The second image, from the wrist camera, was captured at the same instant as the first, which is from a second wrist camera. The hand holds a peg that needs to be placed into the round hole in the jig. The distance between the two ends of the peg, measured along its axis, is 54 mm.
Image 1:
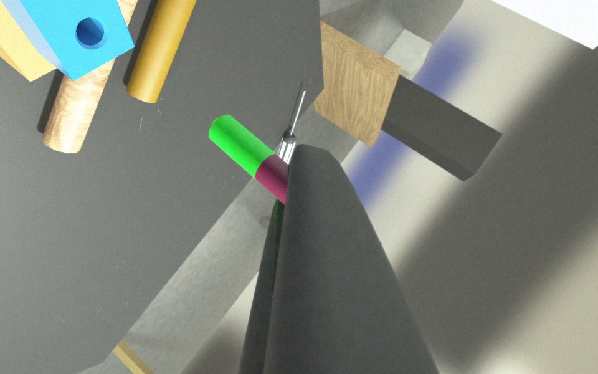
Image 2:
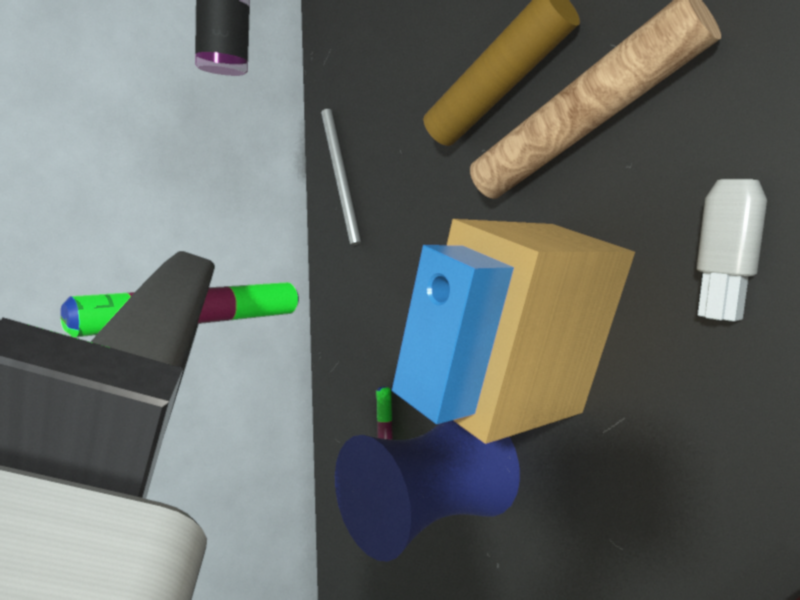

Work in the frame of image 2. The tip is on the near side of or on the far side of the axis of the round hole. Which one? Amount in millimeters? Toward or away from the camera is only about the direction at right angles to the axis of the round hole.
0 mm
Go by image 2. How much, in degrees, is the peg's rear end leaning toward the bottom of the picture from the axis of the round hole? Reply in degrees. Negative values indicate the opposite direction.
1
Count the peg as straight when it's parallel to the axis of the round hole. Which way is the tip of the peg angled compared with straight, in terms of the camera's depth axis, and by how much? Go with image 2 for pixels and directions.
Away from the camera, 4°
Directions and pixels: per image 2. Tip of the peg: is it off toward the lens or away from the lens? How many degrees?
Away from the lens, 4°
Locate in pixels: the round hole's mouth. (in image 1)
(92, 33)
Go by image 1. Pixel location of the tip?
(217, 124)
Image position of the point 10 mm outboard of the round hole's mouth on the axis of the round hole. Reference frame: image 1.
(113, 48)
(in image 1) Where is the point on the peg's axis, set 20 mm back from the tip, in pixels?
(269, 169)
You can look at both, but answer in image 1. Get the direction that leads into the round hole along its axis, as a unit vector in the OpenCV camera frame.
[-0.79, -0.57, 0.23]
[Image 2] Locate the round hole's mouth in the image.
(438, 289)
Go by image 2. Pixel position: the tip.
(292, 297)
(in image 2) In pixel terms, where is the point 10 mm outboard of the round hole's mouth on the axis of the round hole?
(415, 290)
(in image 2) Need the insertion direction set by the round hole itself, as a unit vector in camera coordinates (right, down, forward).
[0.75, -0.05, 0.66]
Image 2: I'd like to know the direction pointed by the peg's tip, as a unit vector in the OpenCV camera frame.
[0.70, -0.07, 0.71]
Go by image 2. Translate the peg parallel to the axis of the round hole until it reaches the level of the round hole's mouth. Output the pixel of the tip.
(438, 289)
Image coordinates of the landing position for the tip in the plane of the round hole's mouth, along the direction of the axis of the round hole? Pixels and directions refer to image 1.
(92, 33)
